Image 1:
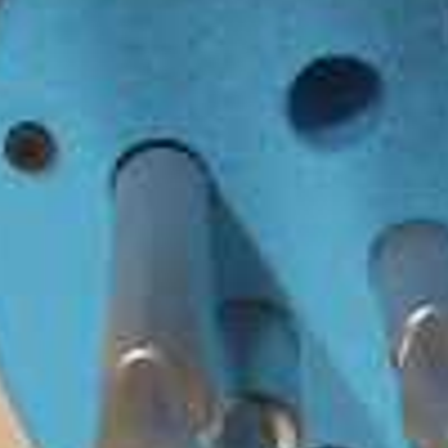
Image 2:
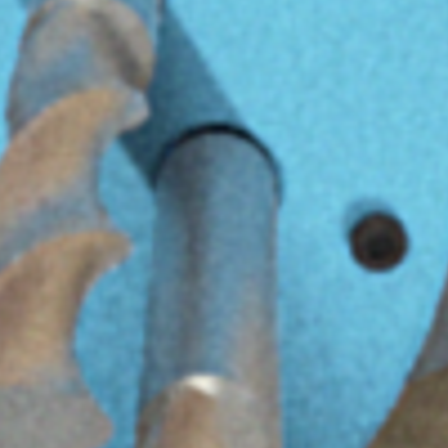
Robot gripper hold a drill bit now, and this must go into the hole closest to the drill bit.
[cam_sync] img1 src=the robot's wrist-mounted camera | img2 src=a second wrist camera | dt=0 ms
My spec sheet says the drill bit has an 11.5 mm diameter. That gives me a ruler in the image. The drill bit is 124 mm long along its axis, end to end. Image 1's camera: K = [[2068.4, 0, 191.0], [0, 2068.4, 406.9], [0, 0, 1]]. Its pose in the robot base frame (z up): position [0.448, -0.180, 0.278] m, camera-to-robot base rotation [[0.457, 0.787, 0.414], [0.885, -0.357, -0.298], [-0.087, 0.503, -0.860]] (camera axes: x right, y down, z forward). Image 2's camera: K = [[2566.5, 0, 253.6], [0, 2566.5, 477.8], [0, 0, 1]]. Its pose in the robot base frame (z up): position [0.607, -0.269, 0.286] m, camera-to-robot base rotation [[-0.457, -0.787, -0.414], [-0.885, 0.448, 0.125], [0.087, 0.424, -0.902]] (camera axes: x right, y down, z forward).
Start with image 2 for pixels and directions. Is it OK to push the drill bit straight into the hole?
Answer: Yes. It's lined up and straight, so push it straight in.
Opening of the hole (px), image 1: (162, 189)
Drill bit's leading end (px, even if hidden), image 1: (162, 189)
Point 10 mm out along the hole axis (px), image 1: (161, 221)
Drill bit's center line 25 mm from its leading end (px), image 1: (159, 275)
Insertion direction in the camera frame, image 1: [0.00, -0.47, 0.89]
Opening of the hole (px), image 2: (217, 185)
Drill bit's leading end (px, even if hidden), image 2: (216, 185)
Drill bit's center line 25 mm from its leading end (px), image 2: (213, 289)
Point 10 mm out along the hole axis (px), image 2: (215, 224)
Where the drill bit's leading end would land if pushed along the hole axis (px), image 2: (217, 185)
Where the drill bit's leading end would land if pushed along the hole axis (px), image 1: (162, 189)
